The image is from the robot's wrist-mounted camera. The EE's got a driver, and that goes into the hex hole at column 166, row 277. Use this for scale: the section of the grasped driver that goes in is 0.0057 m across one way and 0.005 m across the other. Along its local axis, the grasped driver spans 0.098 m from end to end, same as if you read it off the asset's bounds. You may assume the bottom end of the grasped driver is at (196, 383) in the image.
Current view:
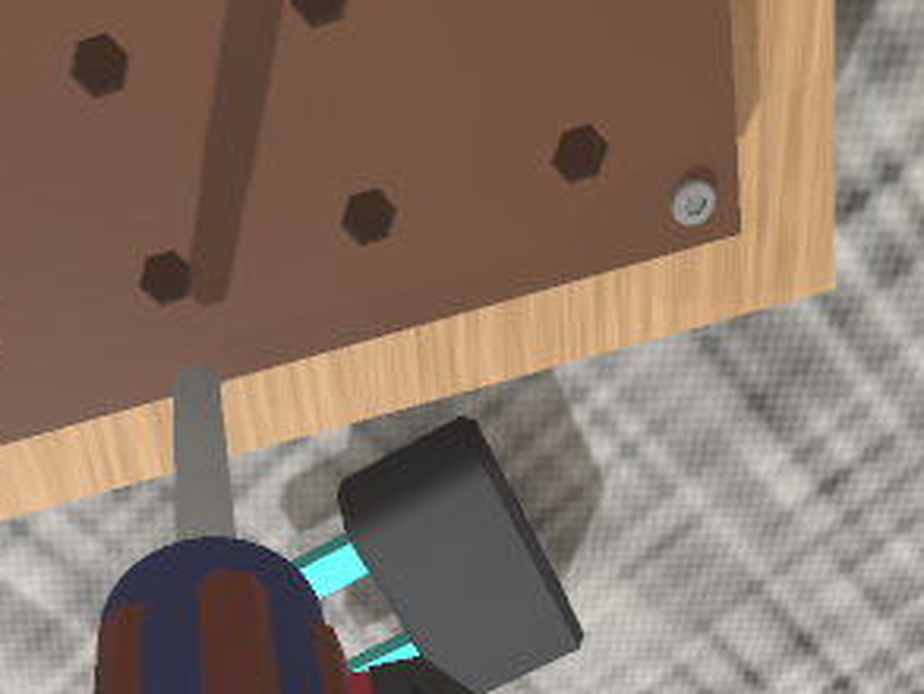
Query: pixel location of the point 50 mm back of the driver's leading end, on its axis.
(210, 604)
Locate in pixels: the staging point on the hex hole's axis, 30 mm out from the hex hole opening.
(165, 374)
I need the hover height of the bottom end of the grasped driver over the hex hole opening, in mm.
7.5 mm
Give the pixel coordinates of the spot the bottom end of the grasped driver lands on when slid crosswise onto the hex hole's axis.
(166, 298)
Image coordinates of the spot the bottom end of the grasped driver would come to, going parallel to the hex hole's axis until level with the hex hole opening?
(195, 359)
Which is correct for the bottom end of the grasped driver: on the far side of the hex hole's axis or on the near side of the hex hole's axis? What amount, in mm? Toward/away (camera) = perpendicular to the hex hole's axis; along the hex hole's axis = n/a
far side, 10.2 mm
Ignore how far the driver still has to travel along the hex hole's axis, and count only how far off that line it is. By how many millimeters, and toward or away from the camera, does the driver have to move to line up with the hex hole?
10.2 mm toward the camera.
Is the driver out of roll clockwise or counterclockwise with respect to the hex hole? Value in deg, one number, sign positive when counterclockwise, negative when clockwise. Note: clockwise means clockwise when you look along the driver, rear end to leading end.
-2
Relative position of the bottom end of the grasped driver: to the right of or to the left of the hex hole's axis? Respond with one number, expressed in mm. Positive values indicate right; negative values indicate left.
3.3
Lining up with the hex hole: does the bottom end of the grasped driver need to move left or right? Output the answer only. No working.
left
